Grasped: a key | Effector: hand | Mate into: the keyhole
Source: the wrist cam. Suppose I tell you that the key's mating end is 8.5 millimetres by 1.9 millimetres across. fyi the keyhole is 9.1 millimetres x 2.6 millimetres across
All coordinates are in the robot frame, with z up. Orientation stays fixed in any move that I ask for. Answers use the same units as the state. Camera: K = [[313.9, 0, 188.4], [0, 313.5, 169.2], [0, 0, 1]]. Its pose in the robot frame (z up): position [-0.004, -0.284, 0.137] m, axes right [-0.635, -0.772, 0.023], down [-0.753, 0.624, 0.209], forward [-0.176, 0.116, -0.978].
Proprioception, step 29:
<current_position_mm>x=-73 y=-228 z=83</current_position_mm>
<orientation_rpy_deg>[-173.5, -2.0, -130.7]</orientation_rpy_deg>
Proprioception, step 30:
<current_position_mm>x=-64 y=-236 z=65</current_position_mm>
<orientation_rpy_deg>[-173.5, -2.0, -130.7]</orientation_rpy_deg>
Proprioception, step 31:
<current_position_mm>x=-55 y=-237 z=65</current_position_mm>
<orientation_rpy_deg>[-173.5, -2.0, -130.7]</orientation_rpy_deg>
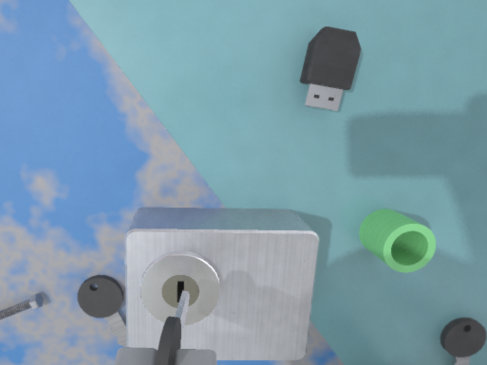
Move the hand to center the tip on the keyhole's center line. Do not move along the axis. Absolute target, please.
x=-56 y=-233 z=65
